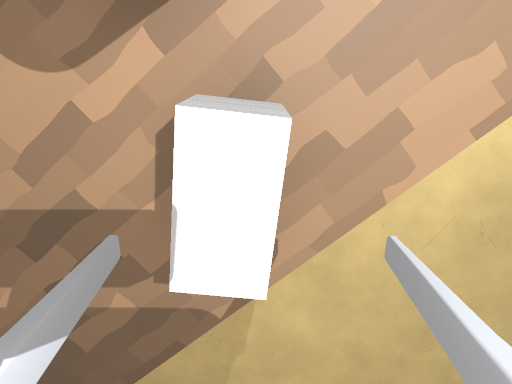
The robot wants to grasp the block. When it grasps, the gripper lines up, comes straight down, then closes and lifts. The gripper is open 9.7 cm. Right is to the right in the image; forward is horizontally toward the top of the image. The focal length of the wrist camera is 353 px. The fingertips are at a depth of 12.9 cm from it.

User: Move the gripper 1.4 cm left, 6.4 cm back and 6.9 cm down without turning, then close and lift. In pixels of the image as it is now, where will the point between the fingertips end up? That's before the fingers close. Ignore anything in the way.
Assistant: [231, 283]

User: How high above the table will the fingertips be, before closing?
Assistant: 4.2 cm

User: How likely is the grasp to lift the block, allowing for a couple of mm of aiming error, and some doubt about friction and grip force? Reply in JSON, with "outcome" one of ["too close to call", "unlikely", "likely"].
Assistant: {"outcome": "unlikely"}

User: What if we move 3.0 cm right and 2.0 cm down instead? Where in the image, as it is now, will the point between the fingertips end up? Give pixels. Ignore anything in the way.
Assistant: [323, 222]
